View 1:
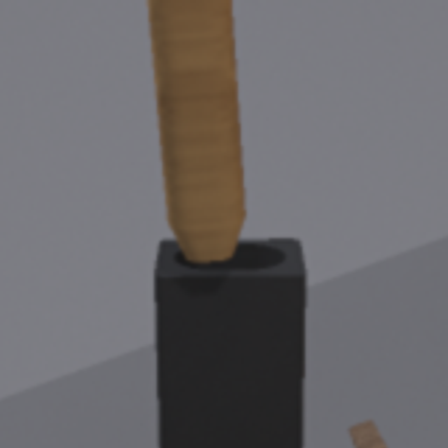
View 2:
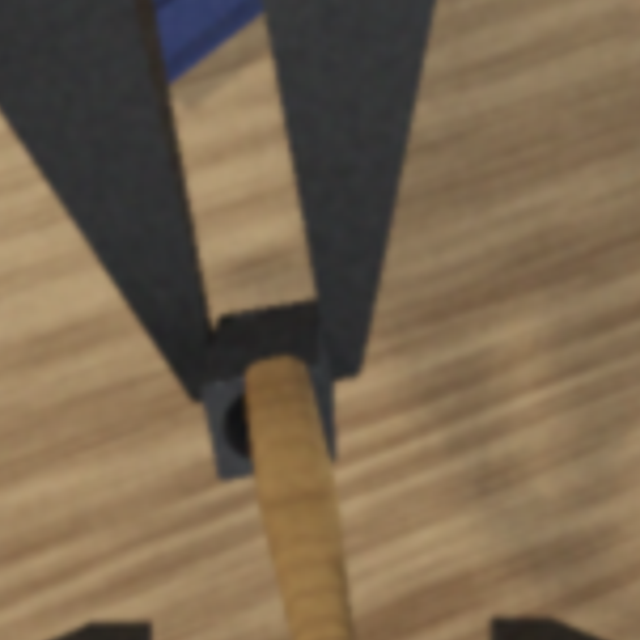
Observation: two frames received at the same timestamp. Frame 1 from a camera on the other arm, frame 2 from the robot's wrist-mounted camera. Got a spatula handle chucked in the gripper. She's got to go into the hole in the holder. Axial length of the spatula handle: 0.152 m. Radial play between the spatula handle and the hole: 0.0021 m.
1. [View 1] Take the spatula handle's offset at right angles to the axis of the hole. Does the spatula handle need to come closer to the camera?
No.
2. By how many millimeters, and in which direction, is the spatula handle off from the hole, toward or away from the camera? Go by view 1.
7.3 mm toward the camera
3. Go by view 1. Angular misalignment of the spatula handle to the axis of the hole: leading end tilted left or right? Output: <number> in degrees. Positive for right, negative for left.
4
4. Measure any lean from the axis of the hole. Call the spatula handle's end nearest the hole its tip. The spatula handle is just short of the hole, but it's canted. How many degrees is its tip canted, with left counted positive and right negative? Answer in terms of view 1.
-4°
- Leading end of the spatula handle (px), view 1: (209, 255)
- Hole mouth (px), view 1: (230, 256)
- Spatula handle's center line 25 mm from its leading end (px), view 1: (190, 7)
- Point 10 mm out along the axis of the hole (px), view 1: (229, 166)
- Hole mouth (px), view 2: (269, 424)
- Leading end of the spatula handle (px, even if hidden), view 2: (275, 372)
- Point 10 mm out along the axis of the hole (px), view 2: (267, 446)
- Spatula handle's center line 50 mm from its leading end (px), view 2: (294, 480)
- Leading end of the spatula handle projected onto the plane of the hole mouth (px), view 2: (275, 368)
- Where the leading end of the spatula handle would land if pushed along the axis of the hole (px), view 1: (209, 278)
